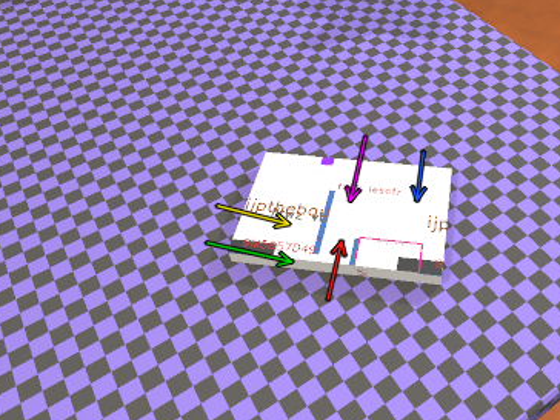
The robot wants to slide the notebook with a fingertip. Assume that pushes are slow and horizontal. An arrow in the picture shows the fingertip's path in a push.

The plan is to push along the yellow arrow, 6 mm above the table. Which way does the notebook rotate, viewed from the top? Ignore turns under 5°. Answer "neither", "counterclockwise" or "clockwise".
counterclockwise
